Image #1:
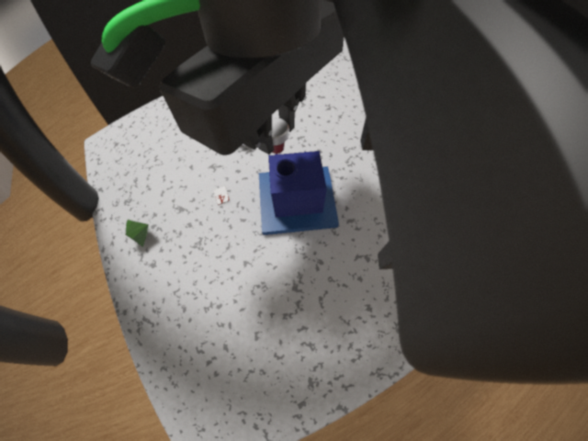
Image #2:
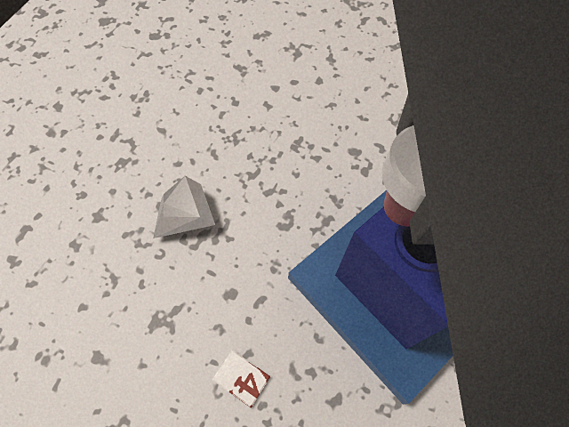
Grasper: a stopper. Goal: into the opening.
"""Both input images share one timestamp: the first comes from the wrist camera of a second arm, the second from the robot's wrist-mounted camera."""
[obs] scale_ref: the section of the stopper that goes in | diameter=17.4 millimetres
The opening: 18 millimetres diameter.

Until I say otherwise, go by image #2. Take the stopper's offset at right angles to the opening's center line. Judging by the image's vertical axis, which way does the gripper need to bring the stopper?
Down
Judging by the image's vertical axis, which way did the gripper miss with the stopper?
Up
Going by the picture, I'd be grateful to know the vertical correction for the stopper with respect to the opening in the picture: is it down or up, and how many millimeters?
Down, 5 mm
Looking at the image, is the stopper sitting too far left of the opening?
Yes
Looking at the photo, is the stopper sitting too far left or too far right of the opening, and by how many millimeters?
Too far left, 13 mm
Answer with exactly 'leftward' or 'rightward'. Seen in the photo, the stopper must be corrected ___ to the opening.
rightward
